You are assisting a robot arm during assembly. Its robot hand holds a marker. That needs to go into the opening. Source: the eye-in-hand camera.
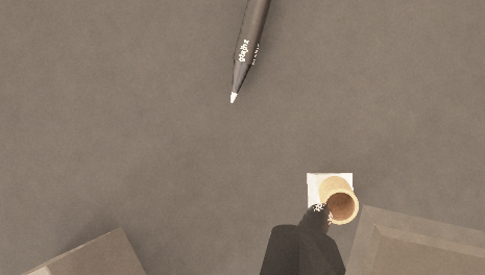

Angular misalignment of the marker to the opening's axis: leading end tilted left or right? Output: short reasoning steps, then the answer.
Leading end at (325, 203)
30 mm back along its center line: (316, 221)
If it were straight, that would be at (330, 223)
The difference has a component of 13.0 px left
At about 2.47 px/mm, that's 13.0 / 2.47 = 5.3 mm
Its tail end leans asin(5.3 / 30) = 10° that way, so its leading end points right
Answer: Right
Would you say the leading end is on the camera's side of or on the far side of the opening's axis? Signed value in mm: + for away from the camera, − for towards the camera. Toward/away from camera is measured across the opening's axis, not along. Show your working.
Leading end at (325, 203), opening at (340, 206)
Gap along the axis ≈ 0.4 mm
Pushed straight in, it lands at (325, 203)
Its miss has a component of 7.4 px towards the camera
Scale that way ≈ 2.04 px/mm
Offset = 7.4 / 2.04 = 3.6 mm
Answer: -3.6
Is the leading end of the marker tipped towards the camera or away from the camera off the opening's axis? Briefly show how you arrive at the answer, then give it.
Leading end at (325, 203)
30 mm back along its center line: (316, 221)
If it were straight, that would be at (330, 223)
The difference has a component of 5.5 px towards the camera
At about 2.37 px/mm, that's 5.5 / 2.37 = 2.3 mm
Its tail end leans asin(2.3 / 30) = 4° that way, so its leading end points away from the camera
Answer: Away
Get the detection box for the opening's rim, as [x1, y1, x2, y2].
[325, 192, 355, 220]
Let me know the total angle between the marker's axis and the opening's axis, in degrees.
11°
